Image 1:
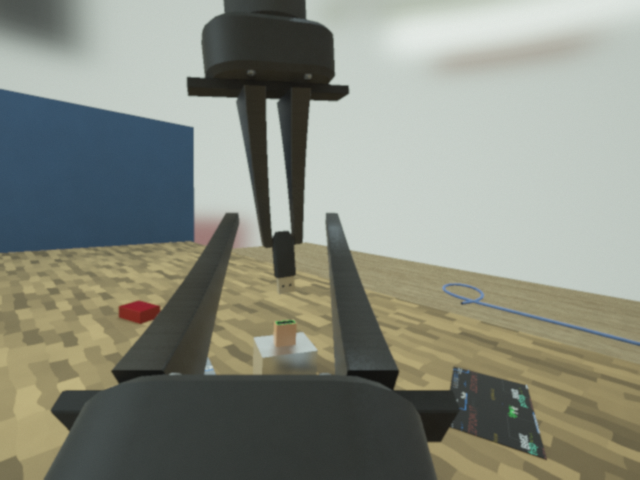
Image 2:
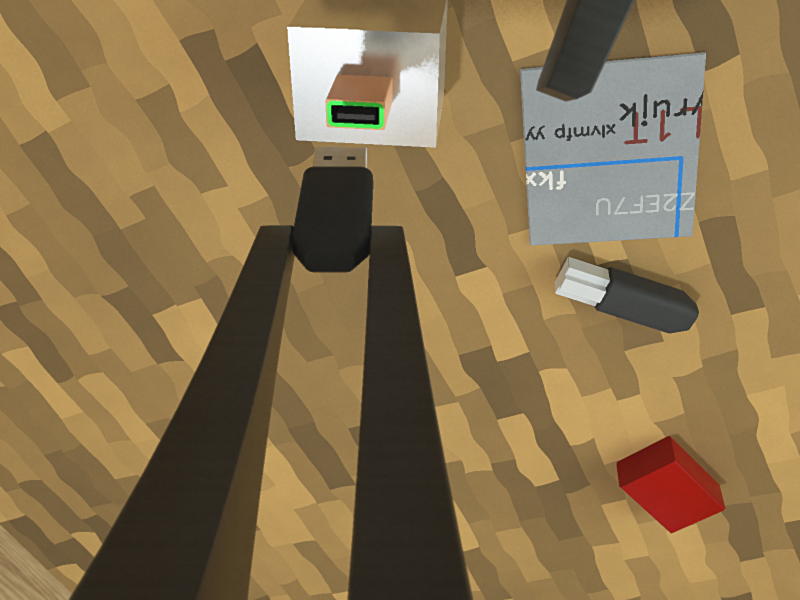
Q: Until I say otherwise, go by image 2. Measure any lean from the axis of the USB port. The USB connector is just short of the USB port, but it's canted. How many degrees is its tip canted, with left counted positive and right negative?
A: +6°

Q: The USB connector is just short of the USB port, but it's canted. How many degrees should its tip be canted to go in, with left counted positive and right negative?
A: -6°

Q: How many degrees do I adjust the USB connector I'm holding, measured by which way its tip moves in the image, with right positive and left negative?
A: 6°
